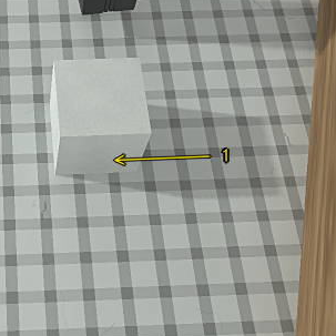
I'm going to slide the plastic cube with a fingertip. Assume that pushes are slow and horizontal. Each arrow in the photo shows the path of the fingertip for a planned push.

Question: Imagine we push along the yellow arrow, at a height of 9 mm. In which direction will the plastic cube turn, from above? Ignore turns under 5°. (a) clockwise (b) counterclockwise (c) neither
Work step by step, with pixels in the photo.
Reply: The push goes from [209, 156] to [115, 160].
In the photo, it goes mostly left.
The center of mass is at [96, 117]. Projected to the push's height, it's at [94, 127].
The push's line passes below the center of mass.
Pushing left, below the center of mass, turns it clockwise.
Answer: a
